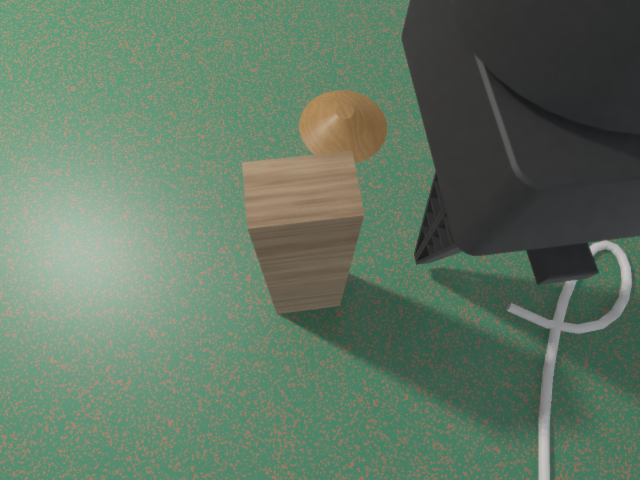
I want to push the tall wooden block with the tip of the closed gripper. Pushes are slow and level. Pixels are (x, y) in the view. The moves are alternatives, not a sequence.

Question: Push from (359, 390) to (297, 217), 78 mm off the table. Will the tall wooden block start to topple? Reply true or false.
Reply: true

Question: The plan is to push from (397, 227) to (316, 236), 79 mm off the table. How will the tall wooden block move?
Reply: It starts to tip over.
